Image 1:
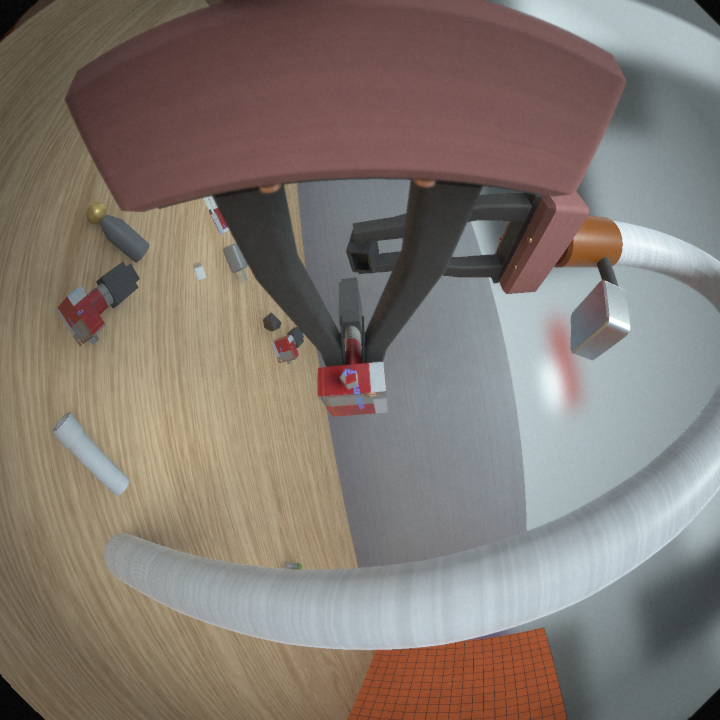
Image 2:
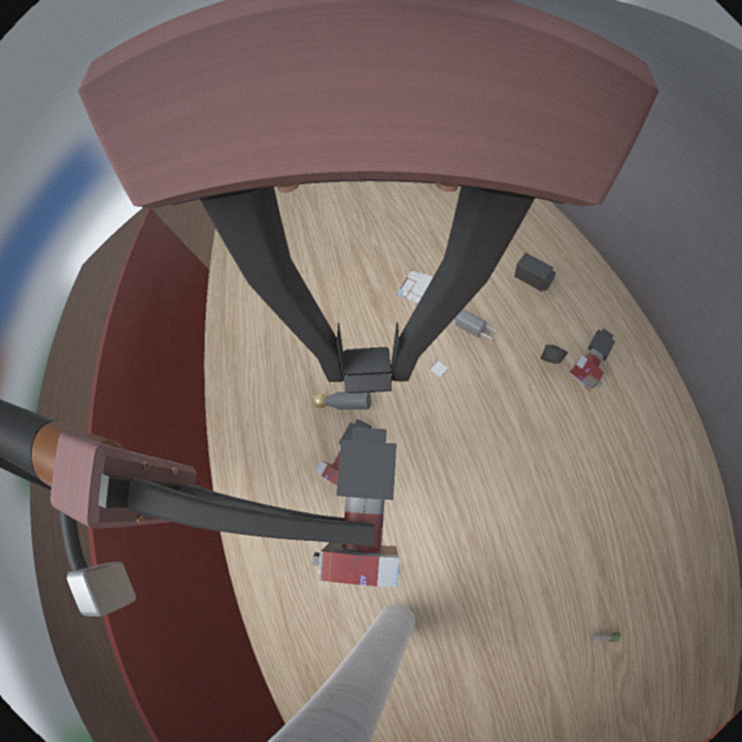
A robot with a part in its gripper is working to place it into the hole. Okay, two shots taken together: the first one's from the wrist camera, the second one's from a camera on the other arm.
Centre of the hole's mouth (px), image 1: (360, 263)
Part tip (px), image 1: (350, 286)
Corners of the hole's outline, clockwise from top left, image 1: (350, 254), (365, 255), (369, 271), (355, 270)
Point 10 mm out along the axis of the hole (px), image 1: (357, 274)
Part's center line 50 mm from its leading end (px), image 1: (353, 351)
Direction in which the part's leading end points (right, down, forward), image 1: [-0.06, -0.89, 0.44]
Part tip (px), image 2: (370, 429)
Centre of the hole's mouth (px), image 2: (369, 392)
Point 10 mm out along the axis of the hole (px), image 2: (370, 409)
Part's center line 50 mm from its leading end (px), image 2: (363, 518)
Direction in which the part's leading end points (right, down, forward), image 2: [0.07, -0.92, 0.38]
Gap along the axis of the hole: 21.2 mm
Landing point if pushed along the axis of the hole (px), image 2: (368, 392)
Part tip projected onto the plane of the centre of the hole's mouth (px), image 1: (357, 262)
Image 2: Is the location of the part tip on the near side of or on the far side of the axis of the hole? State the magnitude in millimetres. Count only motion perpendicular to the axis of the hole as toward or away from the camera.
Far side, 1.8 mm
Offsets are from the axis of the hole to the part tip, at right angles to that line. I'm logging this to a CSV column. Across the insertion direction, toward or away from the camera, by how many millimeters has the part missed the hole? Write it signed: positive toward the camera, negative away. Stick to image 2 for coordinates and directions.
-1.8
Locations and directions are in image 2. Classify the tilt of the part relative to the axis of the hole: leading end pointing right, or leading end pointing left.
Right
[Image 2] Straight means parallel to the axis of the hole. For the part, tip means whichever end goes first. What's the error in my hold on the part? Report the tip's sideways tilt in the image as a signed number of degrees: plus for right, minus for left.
7°
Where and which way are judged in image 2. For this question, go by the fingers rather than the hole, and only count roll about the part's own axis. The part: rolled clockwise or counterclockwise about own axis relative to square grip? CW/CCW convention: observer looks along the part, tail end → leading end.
Counterclockwise
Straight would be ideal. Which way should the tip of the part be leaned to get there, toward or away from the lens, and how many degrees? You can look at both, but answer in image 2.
Toward the lens, 16°
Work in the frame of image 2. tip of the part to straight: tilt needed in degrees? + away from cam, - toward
-16°
